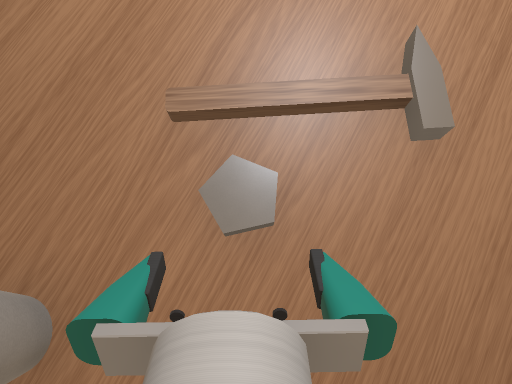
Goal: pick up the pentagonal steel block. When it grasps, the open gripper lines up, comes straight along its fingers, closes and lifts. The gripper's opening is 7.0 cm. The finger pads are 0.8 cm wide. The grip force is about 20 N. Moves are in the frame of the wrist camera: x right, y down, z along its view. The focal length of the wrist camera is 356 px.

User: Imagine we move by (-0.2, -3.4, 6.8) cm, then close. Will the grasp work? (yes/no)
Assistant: no
